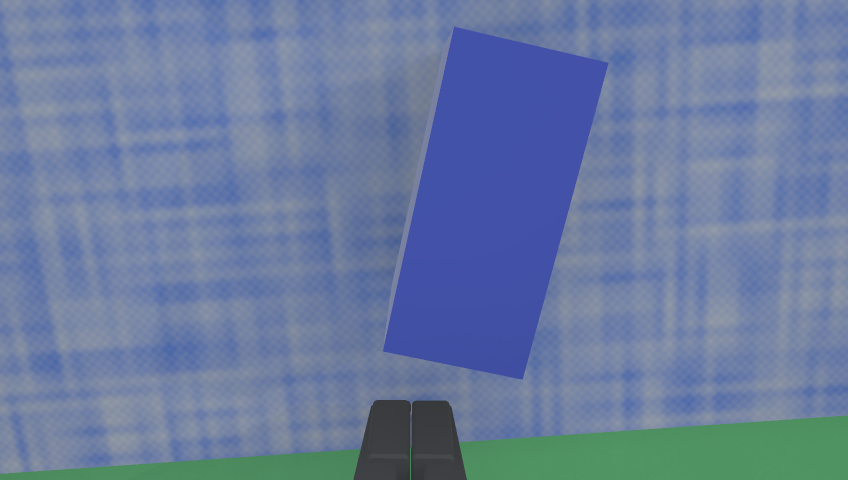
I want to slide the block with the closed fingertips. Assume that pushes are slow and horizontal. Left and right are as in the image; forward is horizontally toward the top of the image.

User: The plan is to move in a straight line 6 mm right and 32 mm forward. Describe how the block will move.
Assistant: It slides along with almost no turn.
